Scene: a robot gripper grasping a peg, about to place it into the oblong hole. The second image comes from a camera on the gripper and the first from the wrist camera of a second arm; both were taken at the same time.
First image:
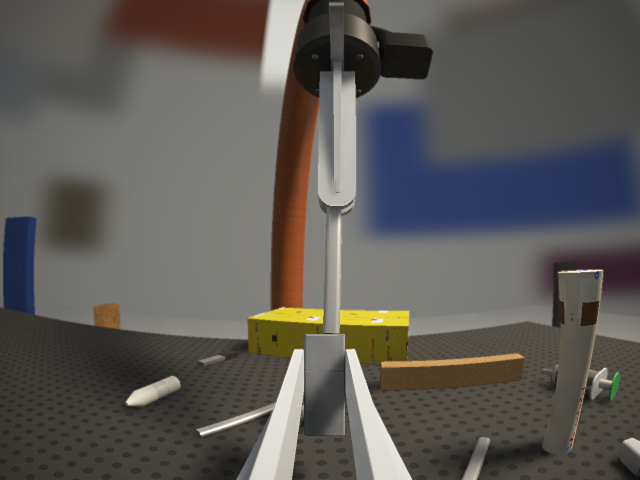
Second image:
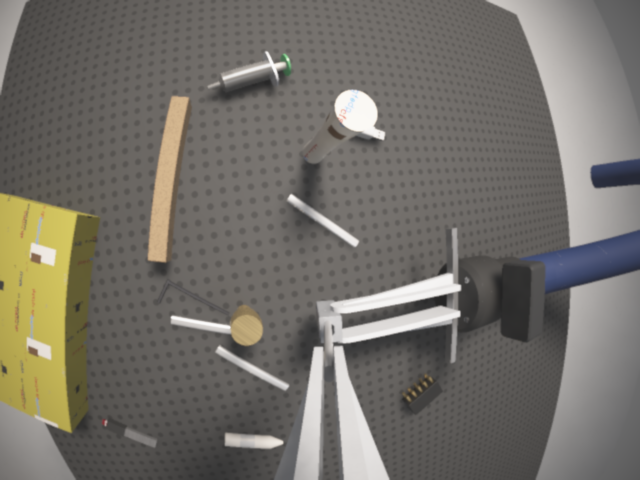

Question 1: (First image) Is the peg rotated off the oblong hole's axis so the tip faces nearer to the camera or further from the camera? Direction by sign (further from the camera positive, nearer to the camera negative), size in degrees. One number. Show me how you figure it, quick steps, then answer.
If it were straight, the peg would be seen about 90° from end-on
It's seen about 94° from end-on
Its back end leans 94 - 90 = 4° further from the camera, so its tip points nearer to the camera
Final answer: -4
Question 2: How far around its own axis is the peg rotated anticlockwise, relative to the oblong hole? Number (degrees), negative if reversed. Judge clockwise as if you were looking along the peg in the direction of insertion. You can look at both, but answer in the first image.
-2
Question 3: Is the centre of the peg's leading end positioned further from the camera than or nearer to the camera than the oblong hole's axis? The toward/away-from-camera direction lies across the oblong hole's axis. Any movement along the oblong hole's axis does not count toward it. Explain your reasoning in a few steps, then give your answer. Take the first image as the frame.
The first image: tip at (331, 333), oblong hole at (324, 334)
The second image: tip at (327, 326), oblong hole at (330, 329)
Let g be the gap along the axis, d the offset away from the first image's camera, and s the offset to the right in the first image
s ≈ 3.0 mm
In the first image it looks 0.4 mm out along the axis: 1.0 g = 0.4
In the second image it looks -1.2 mm across the axis (right is positive): -0.98 d + 0.22 s = -1.2
Solving: g = 0.4 mm, d = 1.9 mm
Final answer: Further
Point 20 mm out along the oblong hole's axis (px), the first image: (324, 292)
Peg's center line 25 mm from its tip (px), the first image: (332, 282)
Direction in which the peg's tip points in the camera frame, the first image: [-0.04, 0.93, -0.37]
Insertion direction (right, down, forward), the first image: [0.00, 0.95, -0.30]
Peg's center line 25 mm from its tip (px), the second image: (328, 337)
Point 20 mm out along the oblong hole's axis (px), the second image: (334, 340)
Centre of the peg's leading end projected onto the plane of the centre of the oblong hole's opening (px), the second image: (327, 325)
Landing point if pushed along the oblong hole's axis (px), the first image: (331, 334)
